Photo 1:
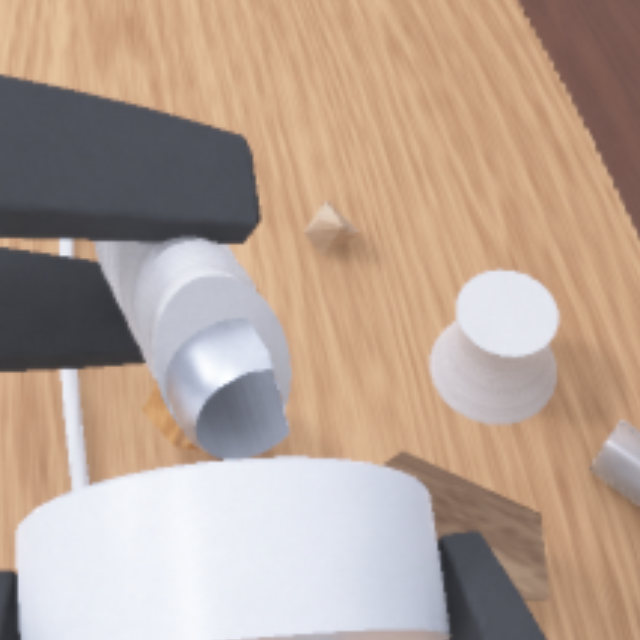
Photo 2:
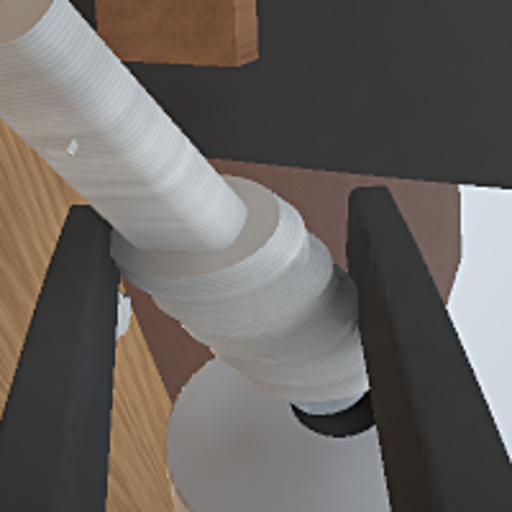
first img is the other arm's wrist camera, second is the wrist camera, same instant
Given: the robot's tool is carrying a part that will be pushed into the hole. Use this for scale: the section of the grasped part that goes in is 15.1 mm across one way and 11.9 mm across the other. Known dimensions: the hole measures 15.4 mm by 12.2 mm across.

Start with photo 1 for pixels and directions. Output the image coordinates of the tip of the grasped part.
[251, 416]

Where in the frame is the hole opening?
[299, 509]

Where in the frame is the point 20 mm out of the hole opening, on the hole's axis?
[278, 342]

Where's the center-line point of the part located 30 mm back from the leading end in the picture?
[170, 273]

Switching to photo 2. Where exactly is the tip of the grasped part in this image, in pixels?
[334, 374]

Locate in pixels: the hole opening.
[338, 397]

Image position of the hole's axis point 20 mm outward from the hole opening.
[345, 317]

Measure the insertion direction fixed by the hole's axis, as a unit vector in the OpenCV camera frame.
[0.07, 0.84, 0.54]

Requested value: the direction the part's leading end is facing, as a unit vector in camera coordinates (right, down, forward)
[0.53, 0.65, 0.54]

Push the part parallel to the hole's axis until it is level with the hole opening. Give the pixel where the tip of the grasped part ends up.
[331, 416]

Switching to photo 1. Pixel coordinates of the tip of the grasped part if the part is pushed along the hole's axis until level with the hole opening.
[261, 513]

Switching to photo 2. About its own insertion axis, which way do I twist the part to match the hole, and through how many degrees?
Counterclockwise, through 8 degrees.

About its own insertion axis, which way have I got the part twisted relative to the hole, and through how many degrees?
Clockwise, through 8 degrees.

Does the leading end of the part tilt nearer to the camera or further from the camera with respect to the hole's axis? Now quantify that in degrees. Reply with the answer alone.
further, 12°

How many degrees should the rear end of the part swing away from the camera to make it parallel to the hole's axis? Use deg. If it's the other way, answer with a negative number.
12

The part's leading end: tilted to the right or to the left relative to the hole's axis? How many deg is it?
right, 27°

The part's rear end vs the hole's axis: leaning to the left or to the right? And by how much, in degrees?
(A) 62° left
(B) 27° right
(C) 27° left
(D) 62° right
C

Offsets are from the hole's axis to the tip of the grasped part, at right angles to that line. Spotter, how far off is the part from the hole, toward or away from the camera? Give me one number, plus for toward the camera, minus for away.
+4 mm
